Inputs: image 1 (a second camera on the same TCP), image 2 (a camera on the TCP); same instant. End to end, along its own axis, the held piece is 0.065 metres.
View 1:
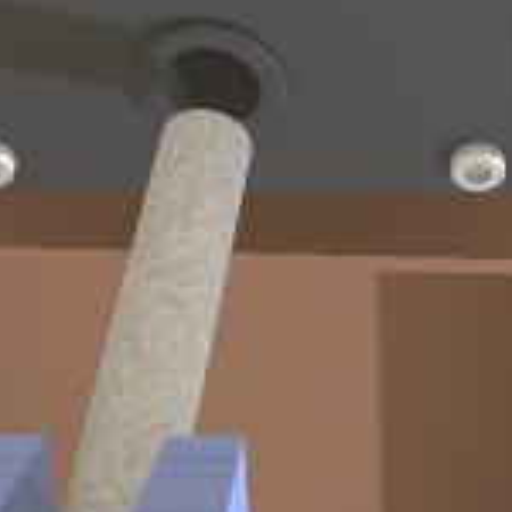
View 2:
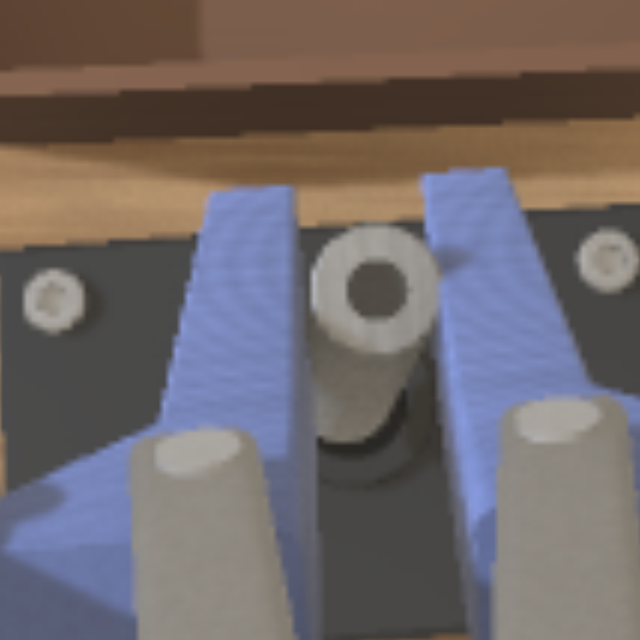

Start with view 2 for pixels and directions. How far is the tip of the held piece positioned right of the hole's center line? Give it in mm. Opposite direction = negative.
-0.6
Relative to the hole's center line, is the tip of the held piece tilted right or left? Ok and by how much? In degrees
3° left
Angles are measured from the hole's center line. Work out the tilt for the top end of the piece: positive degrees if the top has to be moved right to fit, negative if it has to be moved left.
-3°
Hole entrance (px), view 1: (209, 89)
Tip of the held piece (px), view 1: (207, 142)
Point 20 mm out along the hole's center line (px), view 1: (184, 238)
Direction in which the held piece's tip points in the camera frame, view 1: [0.05, -0.75, 0.65]
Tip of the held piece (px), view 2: (344, 394)
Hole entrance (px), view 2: (352, 402)
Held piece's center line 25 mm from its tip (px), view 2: (354, 361)
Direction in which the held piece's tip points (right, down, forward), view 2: [-0.09, 0.22, 0.97]
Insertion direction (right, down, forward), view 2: [-0.04, 0.22, 0.98]
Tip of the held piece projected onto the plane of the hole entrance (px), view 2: (345, 402)
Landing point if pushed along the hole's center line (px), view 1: (215, 89)
